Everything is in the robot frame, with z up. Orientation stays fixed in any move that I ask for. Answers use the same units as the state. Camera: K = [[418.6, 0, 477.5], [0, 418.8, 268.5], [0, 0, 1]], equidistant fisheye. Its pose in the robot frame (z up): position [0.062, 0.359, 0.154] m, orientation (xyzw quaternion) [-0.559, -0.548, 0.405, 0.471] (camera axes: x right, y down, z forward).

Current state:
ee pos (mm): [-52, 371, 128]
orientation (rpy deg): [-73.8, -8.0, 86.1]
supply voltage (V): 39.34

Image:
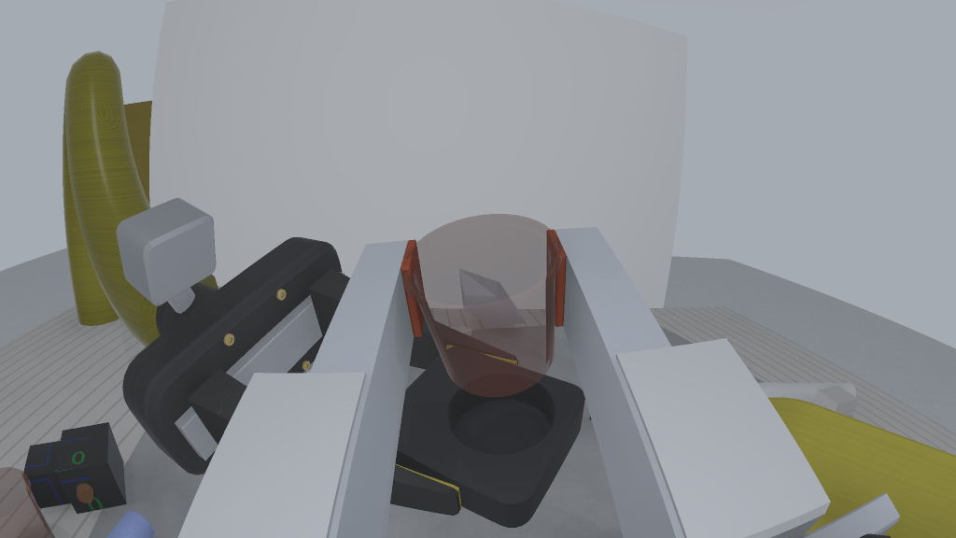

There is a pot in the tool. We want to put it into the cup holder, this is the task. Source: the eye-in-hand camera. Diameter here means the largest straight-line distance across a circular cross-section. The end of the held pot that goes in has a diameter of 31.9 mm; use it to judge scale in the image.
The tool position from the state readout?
[-52, 371, 128]

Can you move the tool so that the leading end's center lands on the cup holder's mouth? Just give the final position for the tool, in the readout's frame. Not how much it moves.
[-57, 374, 104]

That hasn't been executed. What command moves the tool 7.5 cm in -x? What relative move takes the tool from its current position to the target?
[-75, 0, 0]

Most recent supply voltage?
39.34 V
